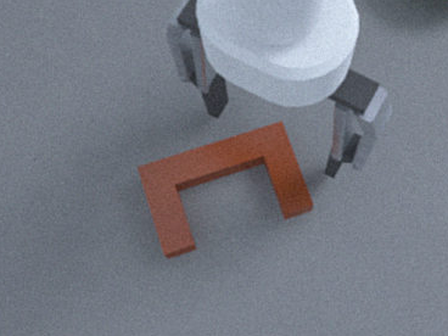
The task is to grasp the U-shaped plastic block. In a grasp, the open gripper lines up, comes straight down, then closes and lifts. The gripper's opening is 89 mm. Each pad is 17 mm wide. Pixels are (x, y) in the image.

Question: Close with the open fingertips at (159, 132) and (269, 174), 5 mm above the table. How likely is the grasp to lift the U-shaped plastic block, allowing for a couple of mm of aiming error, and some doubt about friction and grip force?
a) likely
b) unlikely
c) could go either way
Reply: b
